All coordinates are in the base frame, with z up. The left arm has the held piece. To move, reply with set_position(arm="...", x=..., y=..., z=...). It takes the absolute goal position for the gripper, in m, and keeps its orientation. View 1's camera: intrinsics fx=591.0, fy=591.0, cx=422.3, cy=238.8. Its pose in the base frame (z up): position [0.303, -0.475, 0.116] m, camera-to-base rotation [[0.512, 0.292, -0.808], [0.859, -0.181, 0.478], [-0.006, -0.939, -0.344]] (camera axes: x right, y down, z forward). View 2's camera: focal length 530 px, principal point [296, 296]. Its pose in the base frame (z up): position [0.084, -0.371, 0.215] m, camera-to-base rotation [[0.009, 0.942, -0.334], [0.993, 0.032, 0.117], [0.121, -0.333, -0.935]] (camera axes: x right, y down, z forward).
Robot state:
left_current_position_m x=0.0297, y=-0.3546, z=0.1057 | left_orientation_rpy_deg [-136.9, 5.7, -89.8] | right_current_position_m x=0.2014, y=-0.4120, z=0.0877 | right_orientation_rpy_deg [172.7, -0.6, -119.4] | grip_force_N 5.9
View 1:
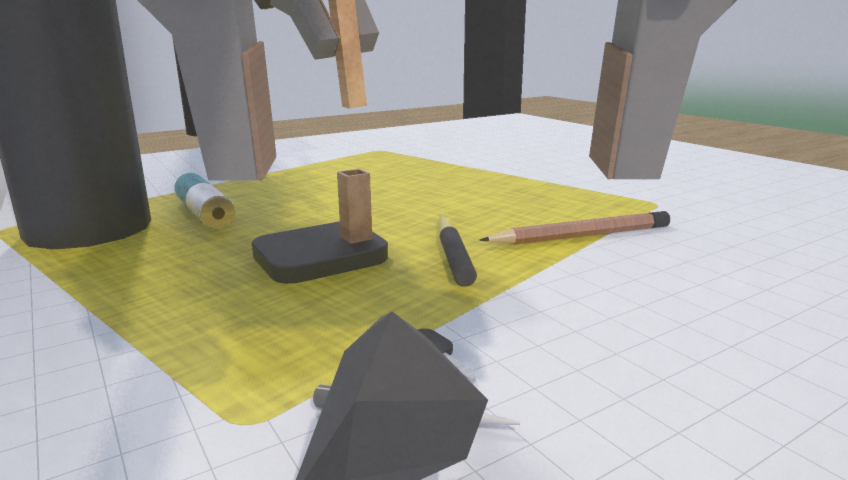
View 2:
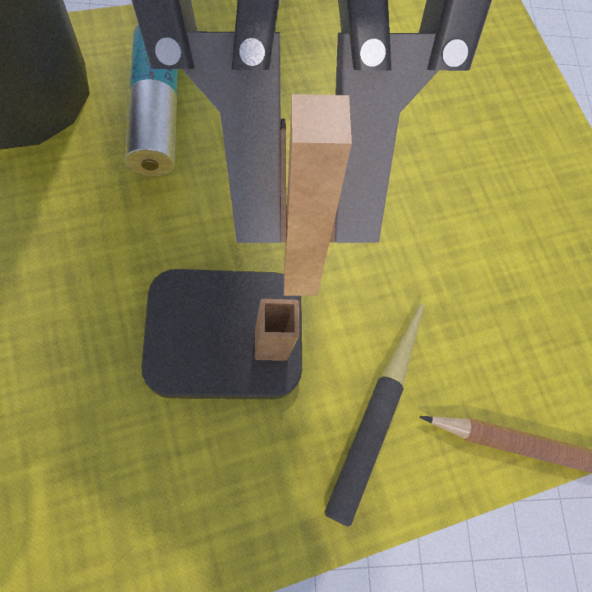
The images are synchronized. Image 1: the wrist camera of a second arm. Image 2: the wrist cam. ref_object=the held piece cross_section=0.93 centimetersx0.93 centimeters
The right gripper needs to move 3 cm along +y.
set_position(arm="right", x=0.2014, y=-0.3820, z=0.0877)
